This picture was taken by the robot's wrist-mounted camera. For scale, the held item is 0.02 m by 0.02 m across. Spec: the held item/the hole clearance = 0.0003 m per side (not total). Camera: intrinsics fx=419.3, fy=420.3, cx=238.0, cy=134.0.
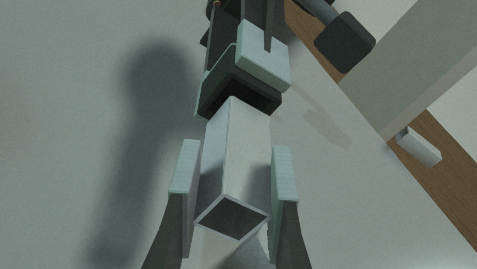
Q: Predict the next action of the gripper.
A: It's lined up and straight, so slide it straight in.
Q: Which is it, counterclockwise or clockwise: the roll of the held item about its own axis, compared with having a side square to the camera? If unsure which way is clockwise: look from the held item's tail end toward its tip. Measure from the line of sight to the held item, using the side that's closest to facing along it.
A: clockwise
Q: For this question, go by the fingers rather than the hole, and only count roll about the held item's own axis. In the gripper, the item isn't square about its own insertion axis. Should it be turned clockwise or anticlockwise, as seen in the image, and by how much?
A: anticlockwise, 31°
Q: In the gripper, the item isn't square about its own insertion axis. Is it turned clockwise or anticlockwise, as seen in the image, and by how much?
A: clockwise, 31°
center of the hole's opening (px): (238, 107)
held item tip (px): (237, 121)
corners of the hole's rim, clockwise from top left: (231, 80), (272, 103), (245, 132), (206, 112)
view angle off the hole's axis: 38°
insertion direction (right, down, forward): [0.04, -0.67, 0.74]
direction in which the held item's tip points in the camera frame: [0.04, -0.67, 0.74]
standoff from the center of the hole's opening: 8.9 mm
